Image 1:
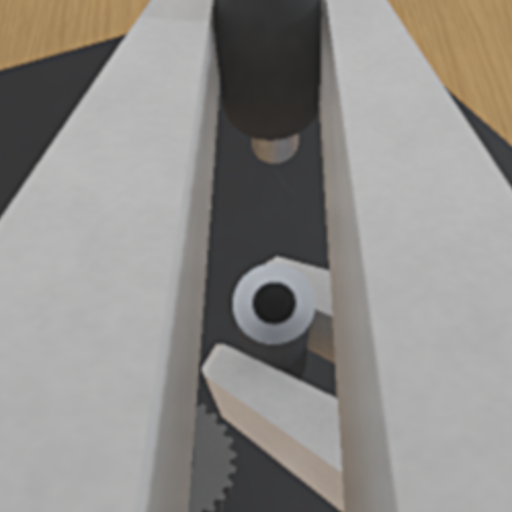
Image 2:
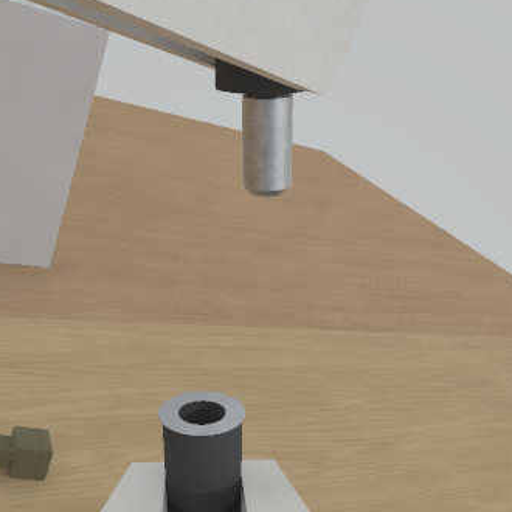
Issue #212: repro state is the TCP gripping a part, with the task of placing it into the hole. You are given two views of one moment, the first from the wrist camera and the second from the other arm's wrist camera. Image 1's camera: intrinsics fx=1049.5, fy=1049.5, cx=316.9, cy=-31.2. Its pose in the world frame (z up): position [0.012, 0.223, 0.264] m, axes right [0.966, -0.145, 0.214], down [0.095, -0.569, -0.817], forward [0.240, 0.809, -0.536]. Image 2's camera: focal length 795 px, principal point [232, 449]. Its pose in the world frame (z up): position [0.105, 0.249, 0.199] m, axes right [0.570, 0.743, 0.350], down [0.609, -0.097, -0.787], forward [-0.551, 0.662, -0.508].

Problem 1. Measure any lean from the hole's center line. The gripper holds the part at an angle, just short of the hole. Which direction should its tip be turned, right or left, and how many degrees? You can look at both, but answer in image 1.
Left, 2.3 degrees
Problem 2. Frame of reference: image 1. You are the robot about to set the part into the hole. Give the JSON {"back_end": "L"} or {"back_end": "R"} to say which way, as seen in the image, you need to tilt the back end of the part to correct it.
{"back_end": "R"}
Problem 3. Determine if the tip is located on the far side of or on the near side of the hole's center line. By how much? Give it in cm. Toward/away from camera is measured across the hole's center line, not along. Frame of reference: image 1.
0.92 cm to the far side
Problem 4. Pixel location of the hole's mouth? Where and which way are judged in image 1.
[274, 302]
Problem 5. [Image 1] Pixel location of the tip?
[275, 145]
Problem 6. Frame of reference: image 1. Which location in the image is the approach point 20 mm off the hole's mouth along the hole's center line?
[275, 239]
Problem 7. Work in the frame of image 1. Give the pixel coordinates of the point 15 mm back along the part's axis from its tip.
[270, 77]
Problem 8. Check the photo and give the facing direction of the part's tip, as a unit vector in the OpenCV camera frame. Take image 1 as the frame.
[0.00, 0.63, 0.78]
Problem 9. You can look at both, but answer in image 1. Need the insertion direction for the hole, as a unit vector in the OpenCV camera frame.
[-0.04, 0.63, 0.78]
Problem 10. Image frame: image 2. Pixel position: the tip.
[267, 192]
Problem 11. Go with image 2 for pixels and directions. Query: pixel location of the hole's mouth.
[202, 412]
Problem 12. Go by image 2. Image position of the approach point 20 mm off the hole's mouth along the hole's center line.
[198, 259]
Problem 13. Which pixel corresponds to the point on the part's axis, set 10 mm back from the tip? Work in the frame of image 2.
[267, 97]
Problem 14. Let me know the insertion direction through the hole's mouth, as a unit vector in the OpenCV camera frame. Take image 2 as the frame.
[0.00, 0.84, 0.55]
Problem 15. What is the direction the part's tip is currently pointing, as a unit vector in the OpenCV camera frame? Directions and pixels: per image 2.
[0.02, 0.86, 0.52]
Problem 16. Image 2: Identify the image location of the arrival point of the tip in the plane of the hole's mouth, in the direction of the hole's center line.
[261, 393]
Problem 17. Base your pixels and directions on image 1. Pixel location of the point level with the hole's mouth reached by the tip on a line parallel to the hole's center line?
[273, 238]
